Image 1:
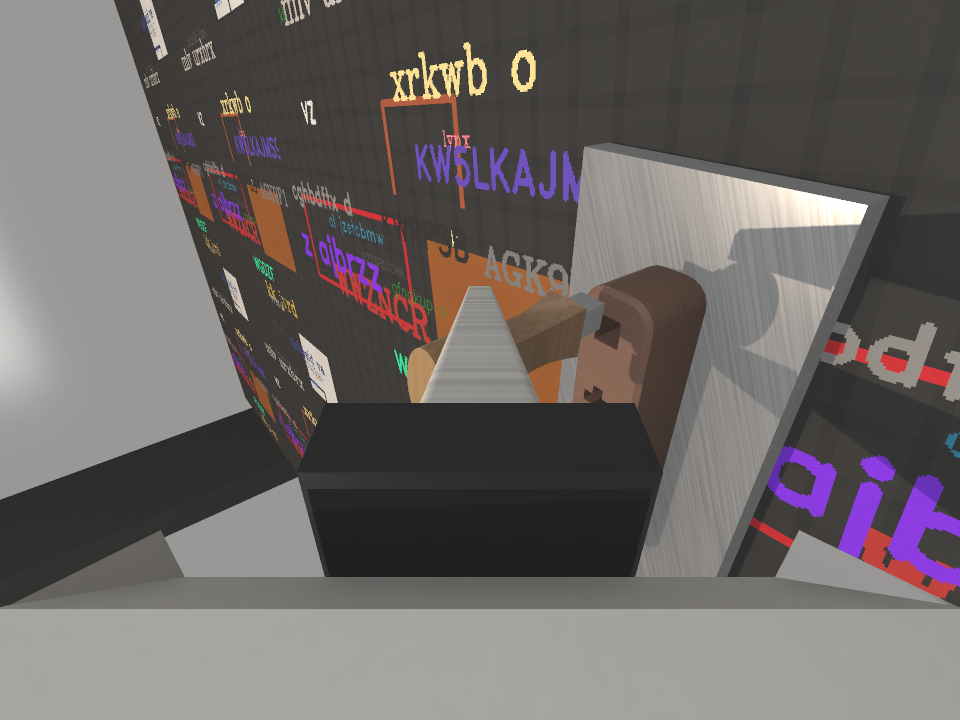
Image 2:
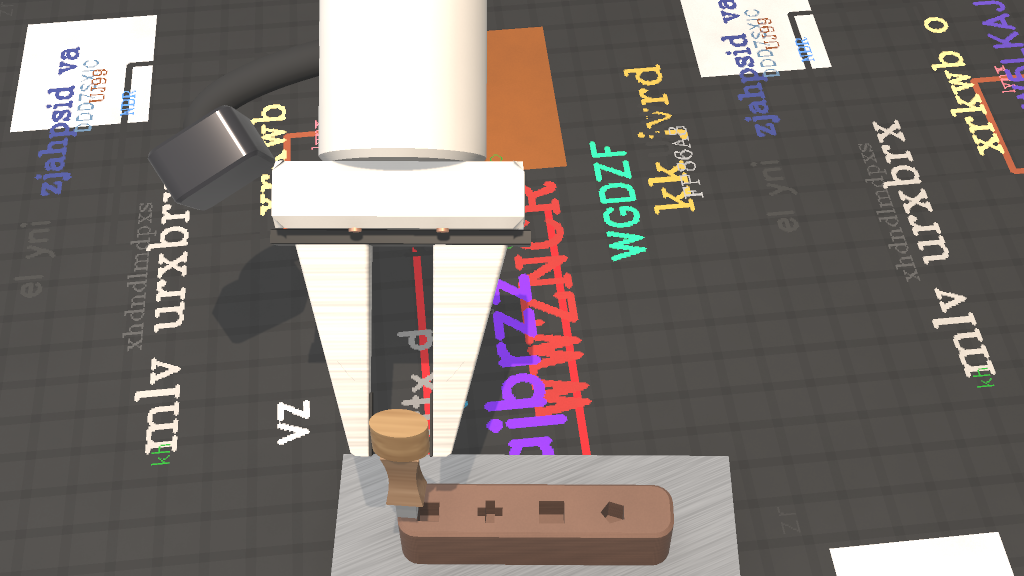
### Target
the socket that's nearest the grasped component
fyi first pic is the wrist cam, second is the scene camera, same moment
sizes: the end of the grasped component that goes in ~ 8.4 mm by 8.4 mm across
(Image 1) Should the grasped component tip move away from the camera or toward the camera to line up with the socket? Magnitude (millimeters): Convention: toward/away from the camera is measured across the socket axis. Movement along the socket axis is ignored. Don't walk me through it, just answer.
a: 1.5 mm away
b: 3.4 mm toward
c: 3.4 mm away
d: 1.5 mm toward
c

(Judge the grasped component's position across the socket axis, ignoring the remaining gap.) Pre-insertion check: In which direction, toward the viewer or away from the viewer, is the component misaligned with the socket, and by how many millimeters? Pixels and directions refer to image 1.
Toward the viewer, 3.4 mm

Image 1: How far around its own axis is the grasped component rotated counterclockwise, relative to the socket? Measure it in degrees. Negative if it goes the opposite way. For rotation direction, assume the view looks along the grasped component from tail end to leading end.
-4

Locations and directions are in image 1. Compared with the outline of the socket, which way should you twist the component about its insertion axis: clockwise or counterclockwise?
Twist it counterclockwise.

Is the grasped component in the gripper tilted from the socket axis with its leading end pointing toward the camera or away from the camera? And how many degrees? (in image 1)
away, 4 deg

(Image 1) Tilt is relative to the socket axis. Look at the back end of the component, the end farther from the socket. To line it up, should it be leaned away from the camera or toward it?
Away

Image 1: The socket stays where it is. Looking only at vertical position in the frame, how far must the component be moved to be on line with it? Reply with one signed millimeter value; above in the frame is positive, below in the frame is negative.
-7.6 mm

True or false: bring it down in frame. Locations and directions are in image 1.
True

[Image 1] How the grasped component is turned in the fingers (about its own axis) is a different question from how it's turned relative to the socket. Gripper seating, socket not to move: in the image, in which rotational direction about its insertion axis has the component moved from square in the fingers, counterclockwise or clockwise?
Clockwise
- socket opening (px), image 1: [606, 331]
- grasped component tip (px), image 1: [591, 310]
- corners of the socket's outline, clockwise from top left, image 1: [597, 312], [621, 324], [616, 350], [593, 338]
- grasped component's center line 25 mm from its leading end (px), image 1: [531, 339]
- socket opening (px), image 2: [428, 511]
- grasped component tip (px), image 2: [408, 509]
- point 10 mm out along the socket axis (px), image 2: [427, 499]
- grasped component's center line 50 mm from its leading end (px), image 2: [400, 437]
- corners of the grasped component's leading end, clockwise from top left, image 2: [400, 501], [419, 502], [416, 518], [397, 517]
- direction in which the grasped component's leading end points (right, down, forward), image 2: [0.01, 0.68, 0.73]
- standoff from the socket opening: 5.7 mm
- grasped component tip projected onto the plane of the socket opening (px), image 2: [409, 516]
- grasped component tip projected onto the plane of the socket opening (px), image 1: [604, 304]
